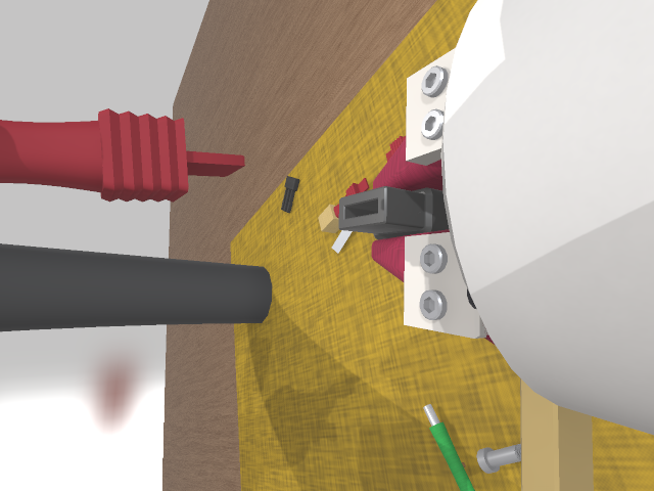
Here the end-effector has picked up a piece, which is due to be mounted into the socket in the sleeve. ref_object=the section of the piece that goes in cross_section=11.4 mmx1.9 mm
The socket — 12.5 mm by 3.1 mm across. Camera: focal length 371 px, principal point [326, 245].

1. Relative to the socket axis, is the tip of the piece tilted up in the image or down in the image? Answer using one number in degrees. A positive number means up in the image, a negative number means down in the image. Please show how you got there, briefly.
Tip at [235, 166]
30 mm back along its center line: [49, 155]
If it were straight, that would be at [49, 132]
The difference has a component of 22.9 px down in the image
At about 6.47 px/mm, that's 22.9 / 6.47 = 3.5 mm
Its tail end leans asin(3.5 / 30) = 7° that way, so its tip points up in the image
So: 7

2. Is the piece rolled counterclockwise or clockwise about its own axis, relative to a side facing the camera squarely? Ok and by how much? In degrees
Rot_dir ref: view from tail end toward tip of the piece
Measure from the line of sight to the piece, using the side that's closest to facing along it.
13° counterclockwise

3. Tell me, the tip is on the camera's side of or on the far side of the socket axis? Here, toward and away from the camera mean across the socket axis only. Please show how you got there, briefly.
Tip at [235, 166], socket at [359, 209]
Gap along the axis ≈ 29.1 mm
Pushed straight in, it lands at [351, 188]
Its miss has a component of 12.1 px away from the camera
Scale that way ≈ 2.48 px/mm
Offset = 12.1 / 2.48 = 4.9 mm
So: Far side

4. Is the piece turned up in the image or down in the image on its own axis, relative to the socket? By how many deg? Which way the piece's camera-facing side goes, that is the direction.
1° down

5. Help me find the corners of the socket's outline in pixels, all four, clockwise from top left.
[344, 206], [377, 199], [377, 212], [343, 218]

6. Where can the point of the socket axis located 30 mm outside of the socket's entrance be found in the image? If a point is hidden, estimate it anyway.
[235, 191]

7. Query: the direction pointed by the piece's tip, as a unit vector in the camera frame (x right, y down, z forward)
[0.84, -0.06, 0.54]

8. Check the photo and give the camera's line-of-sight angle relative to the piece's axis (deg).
71

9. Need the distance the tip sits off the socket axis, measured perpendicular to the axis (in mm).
6.7
